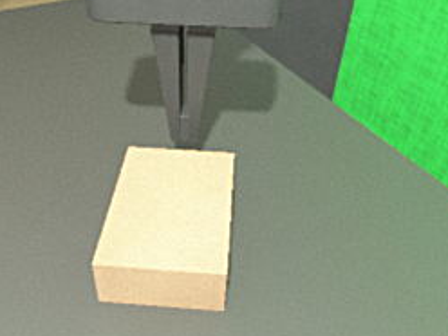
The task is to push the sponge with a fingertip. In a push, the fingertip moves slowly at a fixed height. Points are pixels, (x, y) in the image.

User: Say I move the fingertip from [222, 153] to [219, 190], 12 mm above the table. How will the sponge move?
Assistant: It slides, and turns clockwise by about 10° (seen from above).
